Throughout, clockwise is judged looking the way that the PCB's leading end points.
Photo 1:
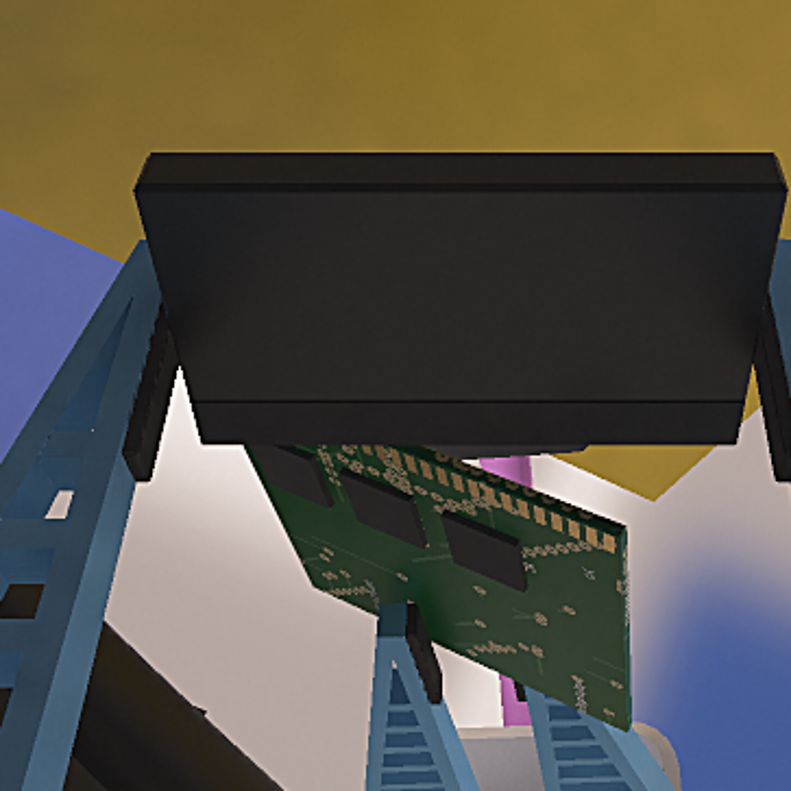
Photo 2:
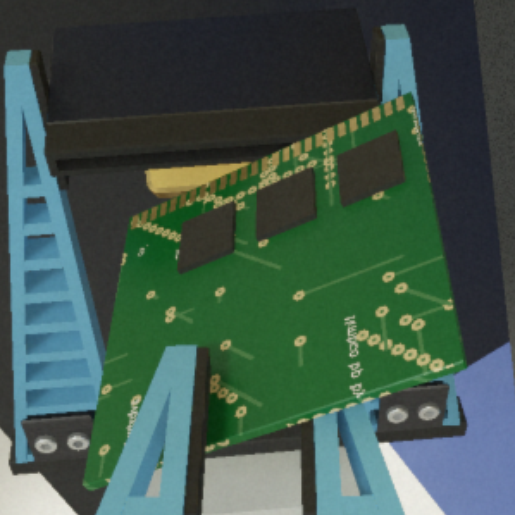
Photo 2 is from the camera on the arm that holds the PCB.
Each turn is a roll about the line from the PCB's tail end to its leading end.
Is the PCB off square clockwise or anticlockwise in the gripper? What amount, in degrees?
27.1 deg anticlockwise

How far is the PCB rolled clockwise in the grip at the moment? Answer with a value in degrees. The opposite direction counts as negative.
-27.1
